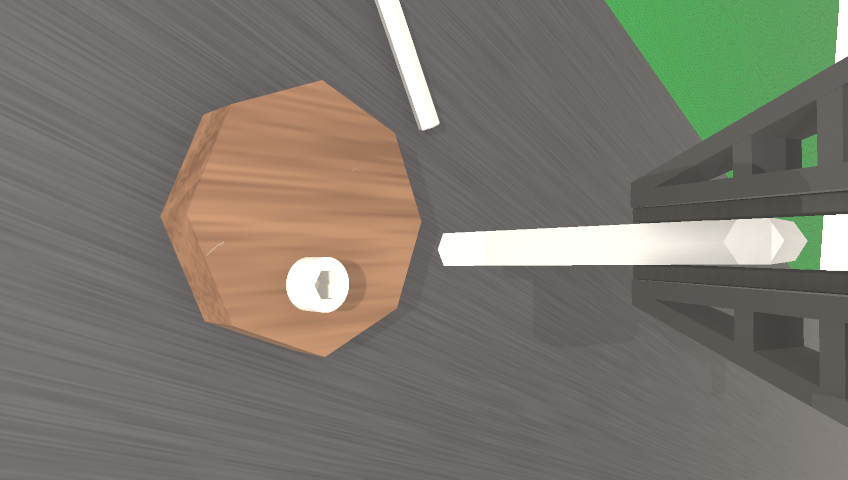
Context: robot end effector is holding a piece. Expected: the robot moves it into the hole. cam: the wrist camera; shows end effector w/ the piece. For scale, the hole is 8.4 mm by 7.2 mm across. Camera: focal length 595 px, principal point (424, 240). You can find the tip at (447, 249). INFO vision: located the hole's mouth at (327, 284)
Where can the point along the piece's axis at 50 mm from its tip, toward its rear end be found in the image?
(702, 242)

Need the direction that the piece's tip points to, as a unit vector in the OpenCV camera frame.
[-0.77, 0.03, 0.63]

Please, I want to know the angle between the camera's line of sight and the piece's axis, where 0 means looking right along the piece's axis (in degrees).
53 degrees

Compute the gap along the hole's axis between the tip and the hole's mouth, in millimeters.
39.8 mm

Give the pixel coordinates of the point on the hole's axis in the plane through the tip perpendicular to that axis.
(442, 291)

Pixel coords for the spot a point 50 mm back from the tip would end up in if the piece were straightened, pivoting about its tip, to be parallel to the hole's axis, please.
(692, 246)

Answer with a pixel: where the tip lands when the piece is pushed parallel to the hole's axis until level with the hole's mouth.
(332, 250)

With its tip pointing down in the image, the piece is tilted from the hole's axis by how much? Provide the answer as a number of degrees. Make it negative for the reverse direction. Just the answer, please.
1

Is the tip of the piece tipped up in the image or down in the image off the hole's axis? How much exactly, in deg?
Down, 1 degree

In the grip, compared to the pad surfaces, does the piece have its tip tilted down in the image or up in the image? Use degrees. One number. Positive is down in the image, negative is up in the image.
1

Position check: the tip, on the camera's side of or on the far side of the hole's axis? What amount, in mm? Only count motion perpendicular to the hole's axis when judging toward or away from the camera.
Far side, 1.2 mm

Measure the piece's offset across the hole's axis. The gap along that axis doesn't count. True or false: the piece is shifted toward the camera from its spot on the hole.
False

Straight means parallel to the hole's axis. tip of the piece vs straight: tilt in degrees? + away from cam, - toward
-5°

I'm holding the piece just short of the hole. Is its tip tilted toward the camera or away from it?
Toward the camera.
